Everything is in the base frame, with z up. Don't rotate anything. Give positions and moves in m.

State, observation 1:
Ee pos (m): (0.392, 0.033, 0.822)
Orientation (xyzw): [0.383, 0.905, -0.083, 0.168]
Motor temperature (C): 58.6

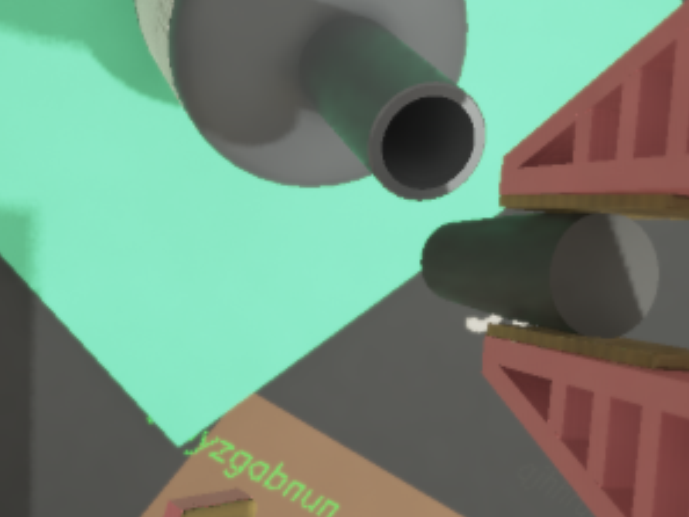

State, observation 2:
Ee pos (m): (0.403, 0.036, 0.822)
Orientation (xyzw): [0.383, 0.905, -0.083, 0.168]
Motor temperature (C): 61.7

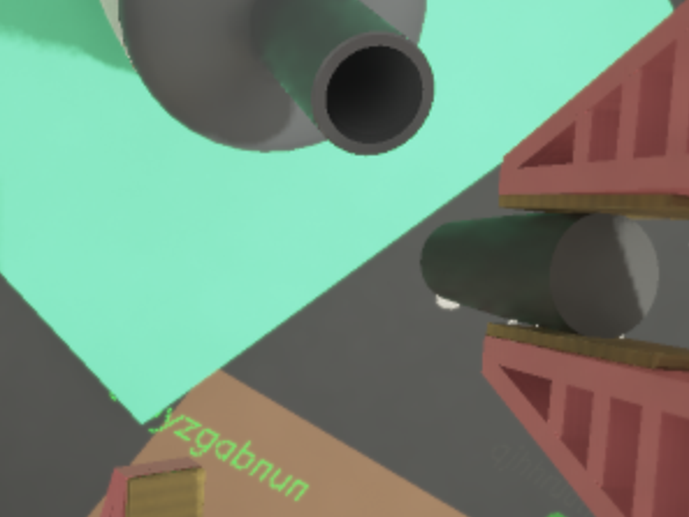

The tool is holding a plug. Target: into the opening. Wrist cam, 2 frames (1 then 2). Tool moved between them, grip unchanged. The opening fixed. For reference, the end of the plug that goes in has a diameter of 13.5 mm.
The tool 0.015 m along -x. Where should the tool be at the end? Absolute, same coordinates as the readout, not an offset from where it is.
(0.388, 0.036, 0.822)

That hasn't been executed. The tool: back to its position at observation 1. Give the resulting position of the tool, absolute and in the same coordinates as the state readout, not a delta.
(0.392, 0.033, 0.822)
